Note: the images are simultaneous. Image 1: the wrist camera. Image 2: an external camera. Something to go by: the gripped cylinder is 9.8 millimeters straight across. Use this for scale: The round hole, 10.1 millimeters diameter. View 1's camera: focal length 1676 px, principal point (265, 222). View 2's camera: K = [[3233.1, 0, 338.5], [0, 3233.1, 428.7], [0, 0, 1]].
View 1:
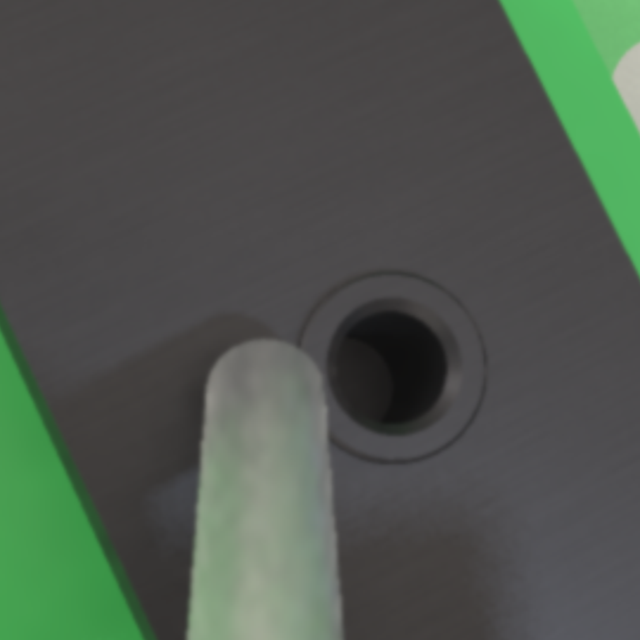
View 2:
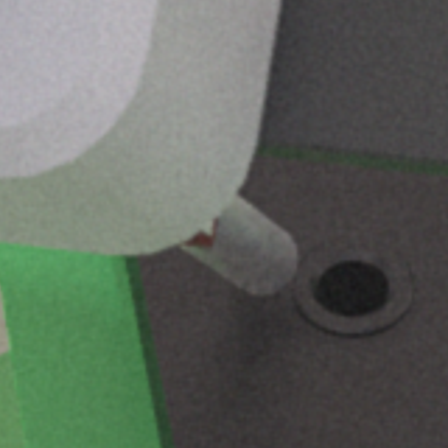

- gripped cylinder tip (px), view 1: (265, 393)
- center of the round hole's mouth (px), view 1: (394, 366)
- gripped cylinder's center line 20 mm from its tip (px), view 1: (265, 514)
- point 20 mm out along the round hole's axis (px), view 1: (452, 342)
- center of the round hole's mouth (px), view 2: (353, 283)
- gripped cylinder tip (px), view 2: (263, 260)
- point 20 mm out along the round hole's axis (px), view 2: (353, 188)
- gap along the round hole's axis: 0.44 cm
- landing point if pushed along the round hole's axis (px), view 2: (263, 280)
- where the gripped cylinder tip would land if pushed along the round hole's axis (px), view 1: (258, 396)
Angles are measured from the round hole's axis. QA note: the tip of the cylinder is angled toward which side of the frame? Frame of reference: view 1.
Right
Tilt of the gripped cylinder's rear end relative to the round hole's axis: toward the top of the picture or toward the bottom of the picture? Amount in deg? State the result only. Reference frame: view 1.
down, 30.1°
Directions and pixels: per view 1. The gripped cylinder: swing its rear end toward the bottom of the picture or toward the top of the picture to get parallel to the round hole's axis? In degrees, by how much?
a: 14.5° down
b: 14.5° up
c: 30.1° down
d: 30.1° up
d
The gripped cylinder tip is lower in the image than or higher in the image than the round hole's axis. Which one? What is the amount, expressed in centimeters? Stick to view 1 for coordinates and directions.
lower, 0.28 cm
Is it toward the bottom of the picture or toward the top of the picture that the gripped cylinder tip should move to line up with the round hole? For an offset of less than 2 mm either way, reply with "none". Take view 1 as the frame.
up
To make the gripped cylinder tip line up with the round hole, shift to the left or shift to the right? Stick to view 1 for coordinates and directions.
right
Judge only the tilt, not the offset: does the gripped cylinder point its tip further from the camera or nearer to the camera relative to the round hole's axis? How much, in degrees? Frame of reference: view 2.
further, 27.5°
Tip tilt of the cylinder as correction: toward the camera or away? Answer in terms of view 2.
As correction, the tip should be tilted 27.5° toward the camera.
